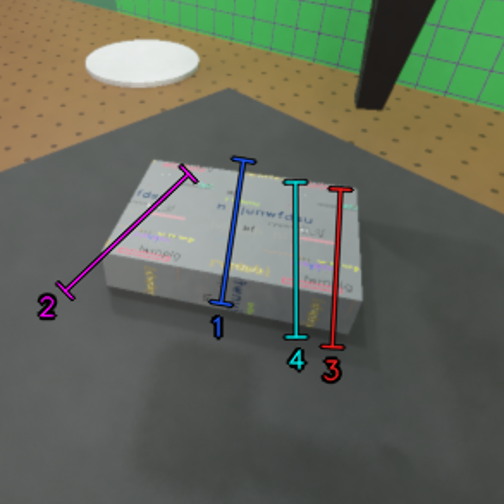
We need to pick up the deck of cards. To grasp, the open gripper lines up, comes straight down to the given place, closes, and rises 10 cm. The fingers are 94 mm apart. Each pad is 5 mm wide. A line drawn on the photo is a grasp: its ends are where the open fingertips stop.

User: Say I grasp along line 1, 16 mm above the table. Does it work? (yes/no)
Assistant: yes
